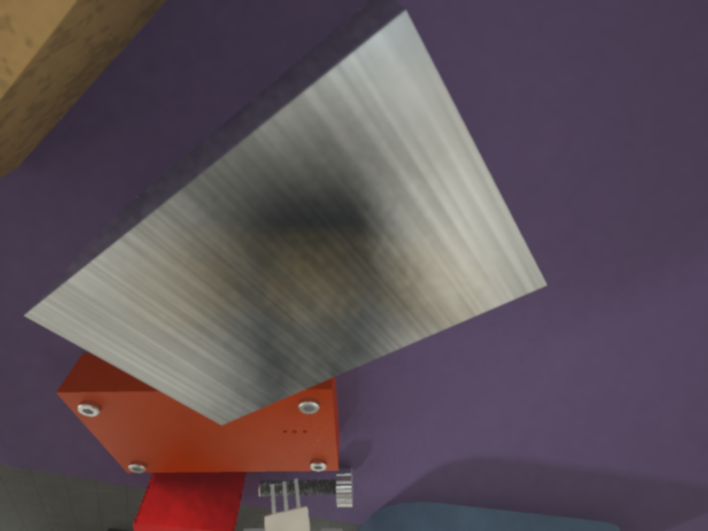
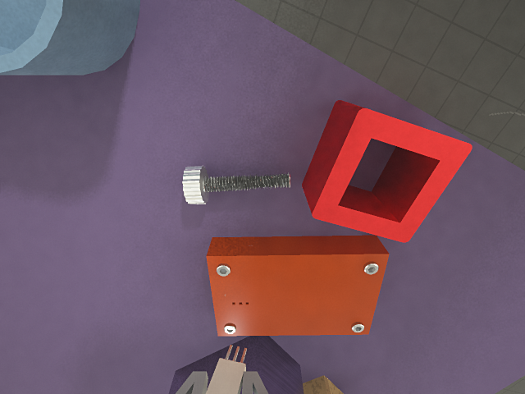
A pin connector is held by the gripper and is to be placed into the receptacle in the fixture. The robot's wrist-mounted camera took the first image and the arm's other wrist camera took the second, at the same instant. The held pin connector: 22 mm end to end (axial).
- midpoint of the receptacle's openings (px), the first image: (294, 431)
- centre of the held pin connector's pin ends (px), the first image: (284, 482)
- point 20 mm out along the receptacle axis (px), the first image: (284, 523)
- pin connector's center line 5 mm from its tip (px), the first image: (286, 508)
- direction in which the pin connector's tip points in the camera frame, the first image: [-0.21, -0.67, 0.71]
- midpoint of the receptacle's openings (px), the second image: (240, 303)
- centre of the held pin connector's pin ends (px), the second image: (238, 347)
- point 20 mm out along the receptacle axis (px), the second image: (235, 357)
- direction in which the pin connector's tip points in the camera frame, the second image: [0.21, -0.36, 0.91]
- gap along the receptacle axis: 13.7 mm
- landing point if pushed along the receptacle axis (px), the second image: (241, 312)
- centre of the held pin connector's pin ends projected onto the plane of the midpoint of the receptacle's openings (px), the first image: (291, 421)
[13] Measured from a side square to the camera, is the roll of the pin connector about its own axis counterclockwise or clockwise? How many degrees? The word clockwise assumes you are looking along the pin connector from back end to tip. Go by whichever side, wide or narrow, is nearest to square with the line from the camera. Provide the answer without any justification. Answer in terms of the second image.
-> 14 degrees counterclockwise
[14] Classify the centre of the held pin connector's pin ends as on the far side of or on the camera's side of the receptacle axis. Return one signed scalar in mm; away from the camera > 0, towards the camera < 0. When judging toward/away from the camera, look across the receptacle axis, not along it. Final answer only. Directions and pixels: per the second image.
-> 4.8
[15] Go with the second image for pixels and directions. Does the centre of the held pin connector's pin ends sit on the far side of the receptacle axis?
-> yes
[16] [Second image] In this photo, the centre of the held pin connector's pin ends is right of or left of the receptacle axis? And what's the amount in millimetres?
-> 0.8 mm right
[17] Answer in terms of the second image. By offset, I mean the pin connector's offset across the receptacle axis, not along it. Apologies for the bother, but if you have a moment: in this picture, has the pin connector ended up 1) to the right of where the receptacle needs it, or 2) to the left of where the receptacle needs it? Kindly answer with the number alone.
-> 1
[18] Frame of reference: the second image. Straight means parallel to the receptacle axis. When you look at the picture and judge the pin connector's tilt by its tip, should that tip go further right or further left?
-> The tip should go further left.
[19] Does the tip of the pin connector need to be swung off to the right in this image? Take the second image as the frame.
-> No.
